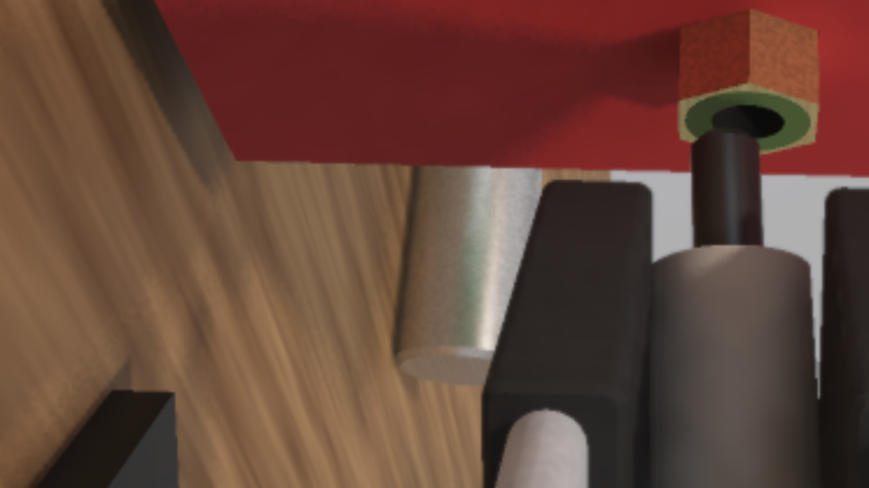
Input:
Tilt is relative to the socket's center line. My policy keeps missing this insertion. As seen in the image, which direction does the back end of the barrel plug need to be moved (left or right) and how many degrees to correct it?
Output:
Left, 3 degrees

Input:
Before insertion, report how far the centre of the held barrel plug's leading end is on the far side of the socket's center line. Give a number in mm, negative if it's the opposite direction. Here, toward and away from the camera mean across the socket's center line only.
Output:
-3.6

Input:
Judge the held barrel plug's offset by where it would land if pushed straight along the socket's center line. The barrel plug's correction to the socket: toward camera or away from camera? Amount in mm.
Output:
Away from camera, 3.6 mm.

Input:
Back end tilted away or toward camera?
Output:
away

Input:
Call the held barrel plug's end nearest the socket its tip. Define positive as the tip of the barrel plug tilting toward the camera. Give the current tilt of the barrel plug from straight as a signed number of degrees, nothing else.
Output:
5

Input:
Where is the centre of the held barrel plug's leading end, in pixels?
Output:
[724, 137]

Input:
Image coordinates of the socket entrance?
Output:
[747, 122]

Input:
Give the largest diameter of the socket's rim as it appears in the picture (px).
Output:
73 px

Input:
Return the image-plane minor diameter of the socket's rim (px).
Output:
35 px

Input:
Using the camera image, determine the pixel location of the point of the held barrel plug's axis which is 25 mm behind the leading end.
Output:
[735, 460]

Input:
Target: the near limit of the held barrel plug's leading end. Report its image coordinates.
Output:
[724, 127]

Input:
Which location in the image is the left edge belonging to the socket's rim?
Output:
[710, 121]

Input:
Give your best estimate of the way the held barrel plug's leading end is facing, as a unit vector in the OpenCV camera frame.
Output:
[-0.01, -0.86, 0.51]

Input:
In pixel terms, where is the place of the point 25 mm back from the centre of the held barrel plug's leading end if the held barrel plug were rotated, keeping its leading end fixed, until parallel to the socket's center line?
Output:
[718, 452]

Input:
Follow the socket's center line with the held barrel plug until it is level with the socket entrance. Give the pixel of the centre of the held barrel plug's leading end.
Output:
[725, 100]
